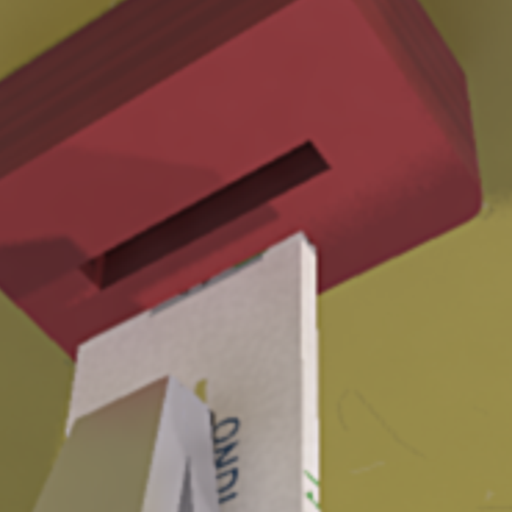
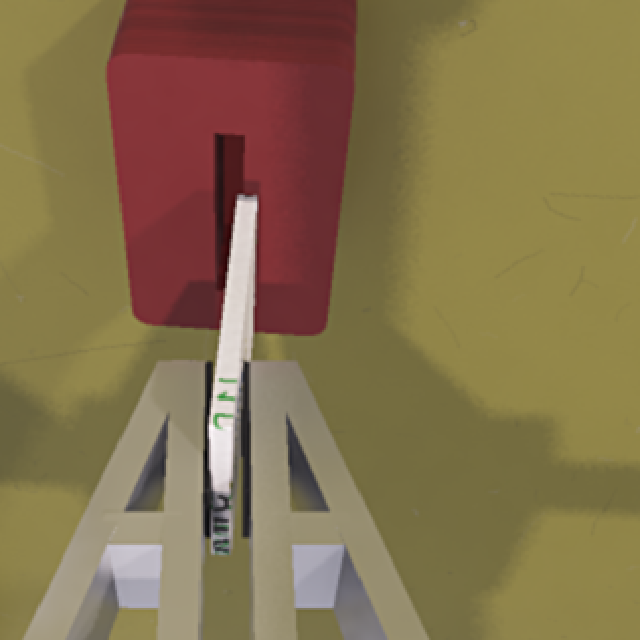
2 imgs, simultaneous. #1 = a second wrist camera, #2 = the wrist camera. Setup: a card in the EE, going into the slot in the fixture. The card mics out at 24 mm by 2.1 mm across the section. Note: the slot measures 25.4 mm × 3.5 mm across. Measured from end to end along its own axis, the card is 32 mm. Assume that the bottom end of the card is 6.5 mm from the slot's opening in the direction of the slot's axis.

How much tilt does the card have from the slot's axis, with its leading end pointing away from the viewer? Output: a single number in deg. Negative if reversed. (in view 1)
0
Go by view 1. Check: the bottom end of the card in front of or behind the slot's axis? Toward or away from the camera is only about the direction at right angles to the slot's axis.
Behind
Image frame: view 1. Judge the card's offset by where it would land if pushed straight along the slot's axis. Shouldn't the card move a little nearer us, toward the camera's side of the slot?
Yes
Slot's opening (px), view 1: (199, 219)
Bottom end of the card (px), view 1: (192, 297)
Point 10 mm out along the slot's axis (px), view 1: (193, 294)
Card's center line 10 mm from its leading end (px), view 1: (186, 378)
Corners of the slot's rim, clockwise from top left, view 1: (76, 266), (309, 139), (331, 168), (100, 291)
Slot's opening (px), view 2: (228, 218)
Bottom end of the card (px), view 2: (246, 271)
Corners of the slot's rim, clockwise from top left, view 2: (213, 132), (244, 134), (241, 292), (215, 290)
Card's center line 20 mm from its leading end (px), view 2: (231, 403)
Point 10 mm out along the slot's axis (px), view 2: (220, 277)
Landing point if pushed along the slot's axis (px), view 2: (250, 234)
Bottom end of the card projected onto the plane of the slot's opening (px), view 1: (196, 249)
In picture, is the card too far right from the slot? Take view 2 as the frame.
Yes
